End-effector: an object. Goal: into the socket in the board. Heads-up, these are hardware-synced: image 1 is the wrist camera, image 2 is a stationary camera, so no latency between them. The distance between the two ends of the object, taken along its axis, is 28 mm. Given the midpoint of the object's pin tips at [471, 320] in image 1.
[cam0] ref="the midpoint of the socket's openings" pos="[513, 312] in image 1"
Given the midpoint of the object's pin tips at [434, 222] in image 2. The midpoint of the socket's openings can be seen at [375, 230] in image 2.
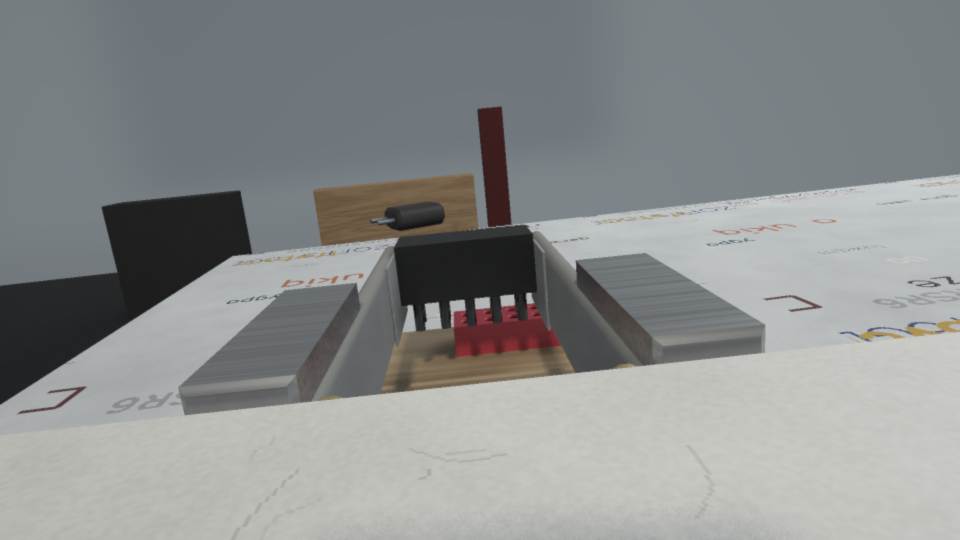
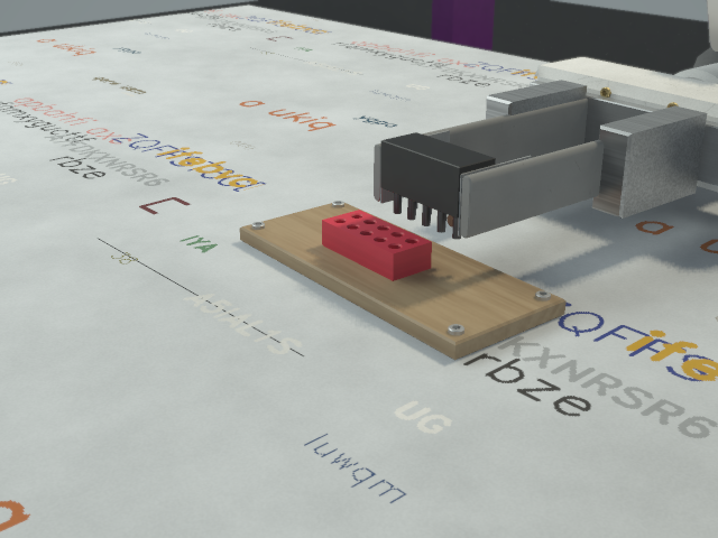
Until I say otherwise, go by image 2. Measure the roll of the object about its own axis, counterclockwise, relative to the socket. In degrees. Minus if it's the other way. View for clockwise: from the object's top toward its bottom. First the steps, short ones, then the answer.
Across its bottom, its midline runs from [423, 225] to [445, 219]
Matched to the socket, that would run from [423, 225] to [445, 219]
So it's rolled about 0°
Answer: 0
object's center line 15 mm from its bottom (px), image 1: [467, 275]
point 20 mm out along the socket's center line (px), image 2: [375, 178]
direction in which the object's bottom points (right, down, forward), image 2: [0.00, 0.91, 0.40]
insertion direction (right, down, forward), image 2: [0.00, 0.91, 0.40]
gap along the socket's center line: 3.9 mm
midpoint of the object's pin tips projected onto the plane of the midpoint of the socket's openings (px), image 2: [434, 232]
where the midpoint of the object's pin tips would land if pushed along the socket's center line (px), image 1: [472, 332]
